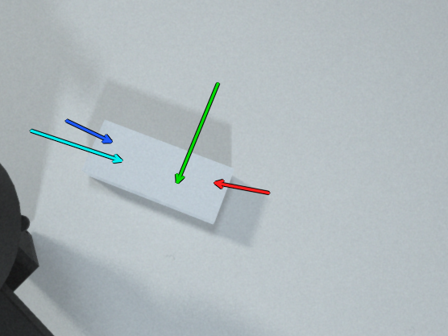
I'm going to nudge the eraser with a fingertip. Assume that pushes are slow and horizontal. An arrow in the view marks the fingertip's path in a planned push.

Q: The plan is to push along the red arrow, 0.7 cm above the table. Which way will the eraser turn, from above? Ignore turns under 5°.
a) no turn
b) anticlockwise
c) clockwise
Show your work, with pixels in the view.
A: The push goes from (268, 192) to (215, 182).
In the view, it goes mostly left.
The center of mass is at (159, 172).
The push's line passes through the center of mass.
Pushing left, through the center of mass, slides it with almost no turn.
Answer: a
